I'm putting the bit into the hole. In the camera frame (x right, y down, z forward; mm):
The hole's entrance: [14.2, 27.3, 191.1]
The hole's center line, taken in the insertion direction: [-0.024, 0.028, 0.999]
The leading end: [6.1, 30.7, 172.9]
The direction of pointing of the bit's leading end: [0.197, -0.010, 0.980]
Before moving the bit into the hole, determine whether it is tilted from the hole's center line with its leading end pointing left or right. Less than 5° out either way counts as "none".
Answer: Right
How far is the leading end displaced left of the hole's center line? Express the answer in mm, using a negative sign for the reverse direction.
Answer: 8
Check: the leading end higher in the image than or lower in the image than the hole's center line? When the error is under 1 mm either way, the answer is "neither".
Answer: Lower
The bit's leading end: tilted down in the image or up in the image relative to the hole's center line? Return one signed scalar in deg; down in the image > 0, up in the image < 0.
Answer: -2
